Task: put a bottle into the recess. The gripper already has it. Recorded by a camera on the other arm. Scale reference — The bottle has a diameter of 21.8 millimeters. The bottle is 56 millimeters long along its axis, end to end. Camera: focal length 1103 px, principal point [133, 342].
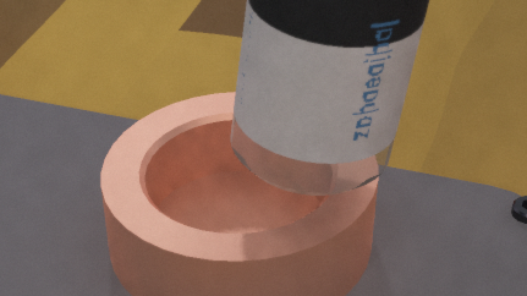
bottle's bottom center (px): [307, 156]
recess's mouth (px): [237, 169]
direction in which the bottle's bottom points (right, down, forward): [-0.04, 0.71, 0.71]
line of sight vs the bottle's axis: 55.6 degrees
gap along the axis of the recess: 5.0 mm
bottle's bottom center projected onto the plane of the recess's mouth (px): [306, 184]
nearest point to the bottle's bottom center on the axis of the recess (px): [237, 140]

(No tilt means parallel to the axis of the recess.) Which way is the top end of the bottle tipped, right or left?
It's tipped right.

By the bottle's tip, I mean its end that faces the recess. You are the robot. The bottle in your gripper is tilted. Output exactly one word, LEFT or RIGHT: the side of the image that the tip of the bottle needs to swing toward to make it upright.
RIGHT

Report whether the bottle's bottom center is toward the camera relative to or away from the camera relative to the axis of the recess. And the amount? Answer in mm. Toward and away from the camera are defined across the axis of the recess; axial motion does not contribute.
toward, 3.7 mm

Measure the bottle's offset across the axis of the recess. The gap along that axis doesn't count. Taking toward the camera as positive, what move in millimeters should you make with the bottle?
-3.7 mm
